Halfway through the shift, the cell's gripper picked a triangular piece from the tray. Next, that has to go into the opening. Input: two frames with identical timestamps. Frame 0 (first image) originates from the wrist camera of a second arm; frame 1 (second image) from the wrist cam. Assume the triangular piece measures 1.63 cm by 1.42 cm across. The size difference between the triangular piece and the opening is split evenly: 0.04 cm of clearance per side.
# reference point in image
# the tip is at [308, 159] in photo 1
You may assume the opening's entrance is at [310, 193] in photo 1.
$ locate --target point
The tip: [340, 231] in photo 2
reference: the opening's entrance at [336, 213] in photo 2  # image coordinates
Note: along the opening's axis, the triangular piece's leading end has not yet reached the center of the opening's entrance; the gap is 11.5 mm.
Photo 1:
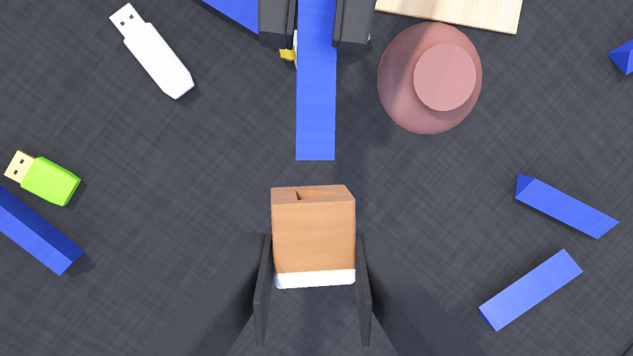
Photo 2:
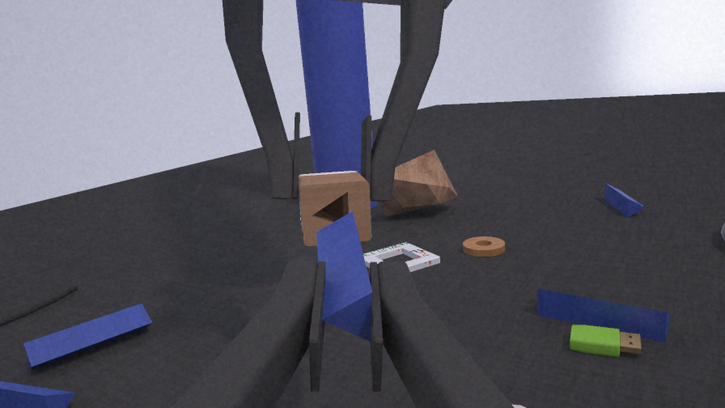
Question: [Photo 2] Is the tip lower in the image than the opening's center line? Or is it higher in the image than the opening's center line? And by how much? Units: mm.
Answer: Lower, 4.4 mm

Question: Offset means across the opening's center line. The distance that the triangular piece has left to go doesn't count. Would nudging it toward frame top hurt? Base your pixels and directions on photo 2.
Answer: No

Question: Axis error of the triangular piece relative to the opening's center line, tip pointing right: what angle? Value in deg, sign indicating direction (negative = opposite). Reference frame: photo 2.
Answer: 3

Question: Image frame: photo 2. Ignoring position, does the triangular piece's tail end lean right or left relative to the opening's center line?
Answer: Left

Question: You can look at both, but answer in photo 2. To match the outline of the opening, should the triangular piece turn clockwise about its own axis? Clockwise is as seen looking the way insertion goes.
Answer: No

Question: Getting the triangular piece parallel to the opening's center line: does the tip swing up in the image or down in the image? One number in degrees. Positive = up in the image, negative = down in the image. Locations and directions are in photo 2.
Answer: -8

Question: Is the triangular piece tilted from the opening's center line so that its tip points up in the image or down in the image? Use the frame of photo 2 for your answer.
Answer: Up
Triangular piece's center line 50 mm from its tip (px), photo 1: [310, 19]
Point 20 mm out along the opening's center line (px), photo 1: [309, 138]
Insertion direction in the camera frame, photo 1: [0.02, 0.98, 0.20]
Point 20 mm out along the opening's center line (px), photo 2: [342, 225]
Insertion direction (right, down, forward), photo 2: [-0.16, -0.21, 0.97]
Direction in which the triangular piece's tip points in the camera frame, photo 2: [-0.11, -0.34, 0.93]
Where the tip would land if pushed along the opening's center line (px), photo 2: [337, 223]
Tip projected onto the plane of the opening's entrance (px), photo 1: [309, 190]

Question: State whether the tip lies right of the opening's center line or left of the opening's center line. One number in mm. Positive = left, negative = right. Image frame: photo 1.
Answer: 0.4
